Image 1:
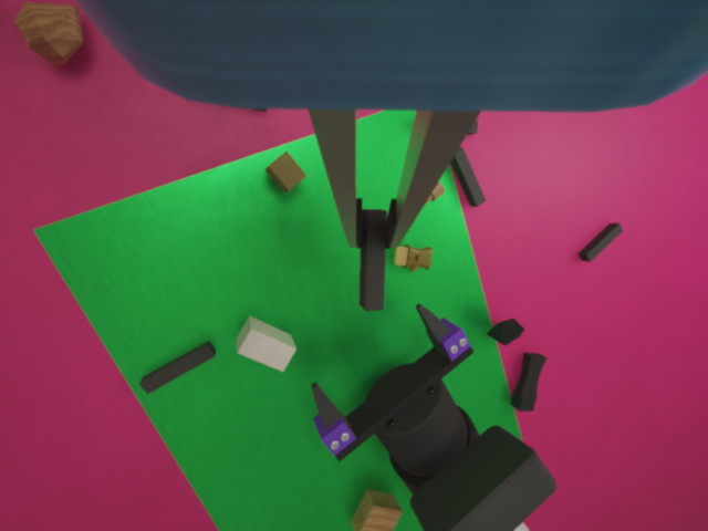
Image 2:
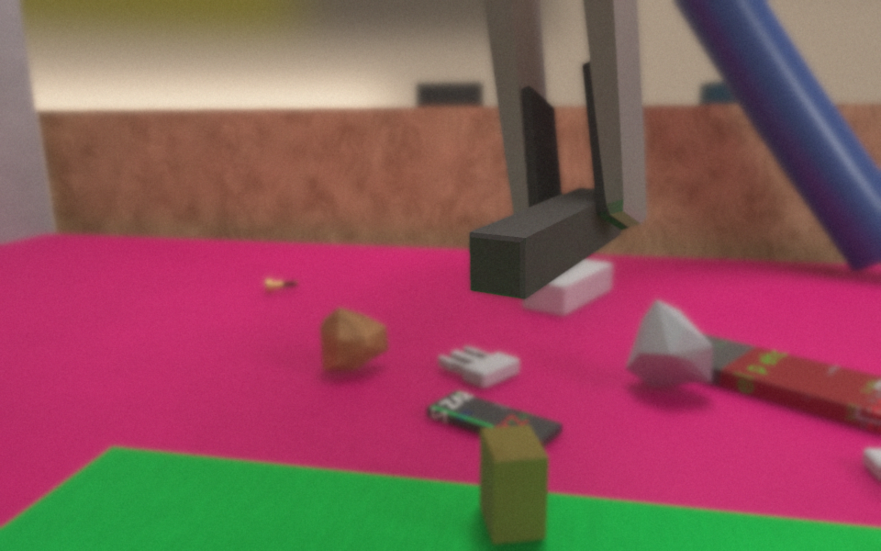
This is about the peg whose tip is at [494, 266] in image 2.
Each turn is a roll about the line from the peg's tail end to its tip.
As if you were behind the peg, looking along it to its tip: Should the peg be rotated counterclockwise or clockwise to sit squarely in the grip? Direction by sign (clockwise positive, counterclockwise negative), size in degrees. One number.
19
